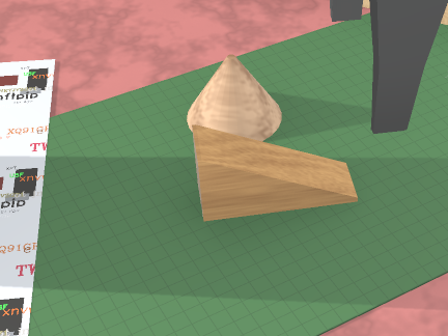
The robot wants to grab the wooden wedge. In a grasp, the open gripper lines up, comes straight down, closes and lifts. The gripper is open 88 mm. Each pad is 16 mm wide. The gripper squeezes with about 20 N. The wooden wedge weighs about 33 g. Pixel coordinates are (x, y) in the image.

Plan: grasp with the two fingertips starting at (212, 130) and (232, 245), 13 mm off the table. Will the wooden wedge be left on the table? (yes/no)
no
